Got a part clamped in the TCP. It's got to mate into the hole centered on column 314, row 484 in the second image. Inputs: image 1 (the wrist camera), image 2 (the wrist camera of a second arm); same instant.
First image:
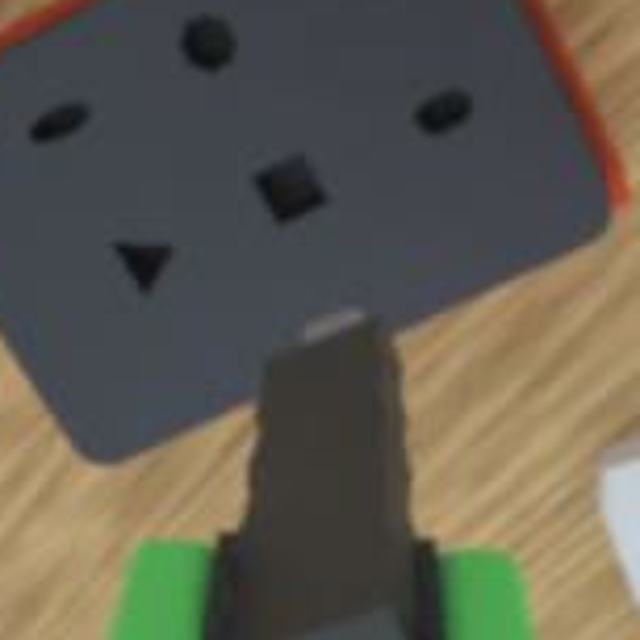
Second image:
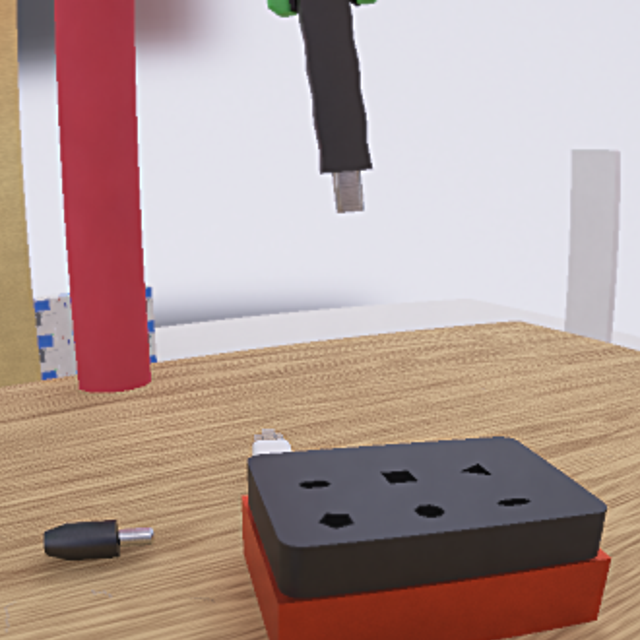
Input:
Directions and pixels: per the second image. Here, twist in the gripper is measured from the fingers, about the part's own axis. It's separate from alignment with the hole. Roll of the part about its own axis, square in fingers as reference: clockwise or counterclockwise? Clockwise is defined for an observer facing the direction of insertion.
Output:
counterclockwise
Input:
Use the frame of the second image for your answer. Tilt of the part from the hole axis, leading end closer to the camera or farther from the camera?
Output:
farther
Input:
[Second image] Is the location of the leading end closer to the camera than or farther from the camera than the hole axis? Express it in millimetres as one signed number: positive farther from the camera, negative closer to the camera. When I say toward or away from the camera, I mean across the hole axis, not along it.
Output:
2
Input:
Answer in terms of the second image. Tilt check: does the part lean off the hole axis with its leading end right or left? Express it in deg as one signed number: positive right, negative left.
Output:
5
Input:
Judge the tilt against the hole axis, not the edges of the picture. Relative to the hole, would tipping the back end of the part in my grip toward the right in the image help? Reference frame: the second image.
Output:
Yes
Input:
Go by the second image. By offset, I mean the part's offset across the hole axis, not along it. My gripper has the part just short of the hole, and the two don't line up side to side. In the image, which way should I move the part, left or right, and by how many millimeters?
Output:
Left, 9 mm
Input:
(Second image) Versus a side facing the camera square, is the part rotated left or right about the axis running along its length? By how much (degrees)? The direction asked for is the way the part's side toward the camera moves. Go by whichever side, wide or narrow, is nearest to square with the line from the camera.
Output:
Unclear from this view: probably between 11° left and 21° right. I'd look again from closer, or from another side.
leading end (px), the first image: (334, 332)
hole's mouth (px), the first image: (443, 112)
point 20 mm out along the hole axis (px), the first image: (437, 155)
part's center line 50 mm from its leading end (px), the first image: (327, 559)
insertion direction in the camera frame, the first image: [0.06, -0.45, 0.89]
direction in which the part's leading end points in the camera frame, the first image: [-0.03, -0.39, 0.92]
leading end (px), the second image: (350, 211)
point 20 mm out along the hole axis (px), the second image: (315, 408)
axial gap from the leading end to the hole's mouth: 67 mm
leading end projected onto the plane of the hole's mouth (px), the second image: (348, 481)
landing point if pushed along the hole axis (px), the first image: (382, 142)
